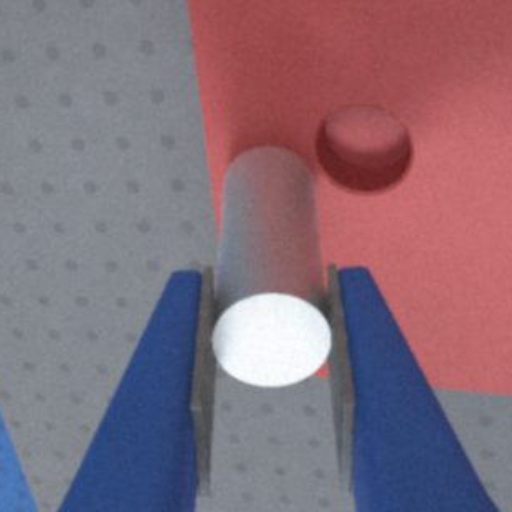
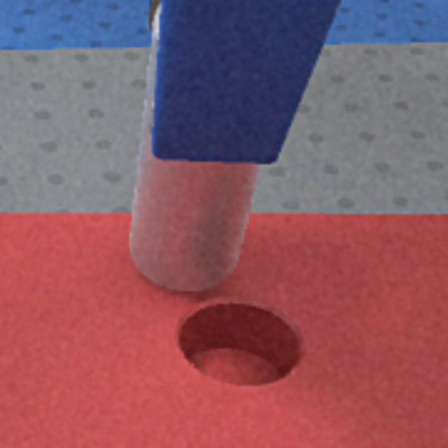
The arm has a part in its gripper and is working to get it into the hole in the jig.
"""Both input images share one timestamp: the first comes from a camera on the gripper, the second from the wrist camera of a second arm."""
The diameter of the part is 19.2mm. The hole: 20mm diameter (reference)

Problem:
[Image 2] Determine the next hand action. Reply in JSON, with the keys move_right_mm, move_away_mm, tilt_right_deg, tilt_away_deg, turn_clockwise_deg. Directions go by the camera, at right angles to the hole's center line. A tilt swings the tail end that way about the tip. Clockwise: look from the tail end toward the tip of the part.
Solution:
{"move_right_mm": 11.8, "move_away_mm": -17.4, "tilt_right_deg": -2, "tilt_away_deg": 14, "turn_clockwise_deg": 0}

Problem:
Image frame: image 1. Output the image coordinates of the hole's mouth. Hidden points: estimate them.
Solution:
(362, 151)

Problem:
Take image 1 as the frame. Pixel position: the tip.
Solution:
(268, 186)

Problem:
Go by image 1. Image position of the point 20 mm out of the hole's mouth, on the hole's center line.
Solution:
(347, 198)

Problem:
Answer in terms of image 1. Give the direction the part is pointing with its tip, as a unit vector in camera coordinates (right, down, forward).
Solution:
[-0.02, -0.50, 0.87]

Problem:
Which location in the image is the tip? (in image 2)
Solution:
(184, 245)

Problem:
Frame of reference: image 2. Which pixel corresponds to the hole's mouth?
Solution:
(240, 339)

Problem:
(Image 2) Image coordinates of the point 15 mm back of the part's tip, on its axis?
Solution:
(194, 190)

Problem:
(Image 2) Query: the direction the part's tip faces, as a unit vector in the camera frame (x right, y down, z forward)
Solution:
[-0.06, 0.52, 0.85]

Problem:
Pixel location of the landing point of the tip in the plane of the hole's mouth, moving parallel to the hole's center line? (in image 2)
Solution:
(182, 262)

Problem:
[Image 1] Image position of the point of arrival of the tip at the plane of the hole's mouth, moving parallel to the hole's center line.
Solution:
(272, 177)
